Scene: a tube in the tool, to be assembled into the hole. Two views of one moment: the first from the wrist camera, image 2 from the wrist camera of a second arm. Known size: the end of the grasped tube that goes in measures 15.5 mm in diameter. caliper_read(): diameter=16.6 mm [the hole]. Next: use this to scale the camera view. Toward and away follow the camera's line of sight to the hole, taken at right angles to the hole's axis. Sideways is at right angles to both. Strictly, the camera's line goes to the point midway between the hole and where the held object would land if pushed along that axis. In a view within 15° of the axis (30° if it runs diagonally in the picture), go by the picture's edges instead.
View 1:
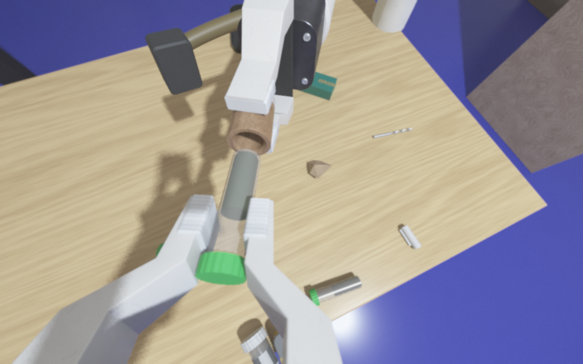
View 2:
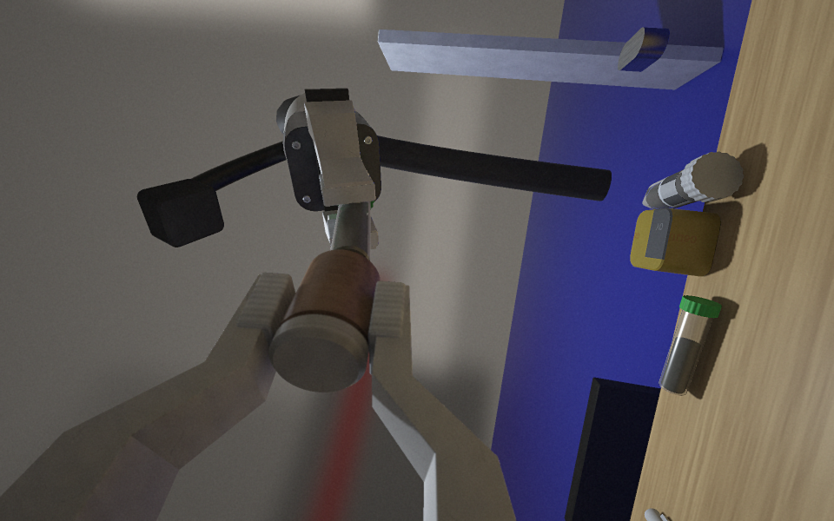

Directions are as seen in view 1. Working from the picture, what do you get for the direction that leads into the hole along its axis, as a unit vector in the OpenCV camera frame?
[0.03, -0.87, 0.49]
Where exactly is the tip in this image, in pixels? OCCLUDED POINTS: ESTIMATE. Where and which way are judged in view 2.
(349, 264)
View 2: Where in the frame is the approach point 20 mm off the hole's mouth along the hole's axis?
(354, 249)
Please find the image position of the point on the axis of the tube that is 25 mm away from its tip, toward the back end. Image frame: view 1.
(239, 195)
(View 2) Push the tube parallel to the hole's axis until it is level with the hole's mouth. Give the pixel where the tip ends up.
(344, 279)
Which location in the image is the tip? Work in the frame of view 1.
(247, 157)
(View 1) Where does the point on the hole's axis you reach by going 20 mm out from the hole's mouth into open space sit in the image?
(244, 173)
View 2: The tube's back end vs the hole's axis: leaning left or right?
left
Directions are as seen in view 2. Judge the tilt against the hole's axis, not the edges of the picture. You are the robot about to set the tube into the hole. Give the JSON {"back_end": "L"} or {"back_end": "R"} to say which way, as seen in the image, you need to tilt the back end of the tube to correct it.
{"back_end": "R"}
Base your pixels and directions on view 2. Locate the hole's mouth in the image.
(344, 279)
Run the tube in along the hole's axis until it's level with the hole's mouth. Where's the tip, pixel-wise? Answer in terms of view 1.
(249, 143)
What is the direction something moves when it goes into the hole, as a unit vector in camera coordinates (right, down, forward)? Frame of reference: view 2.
[-0.01, 0.56, -0.83]
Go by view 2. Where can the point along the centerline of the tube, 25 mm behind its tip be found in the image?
(352, 231)
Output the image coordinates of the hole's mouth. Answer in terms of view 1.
(249, 143)
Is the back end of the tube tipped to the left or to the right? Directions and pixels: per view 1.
left
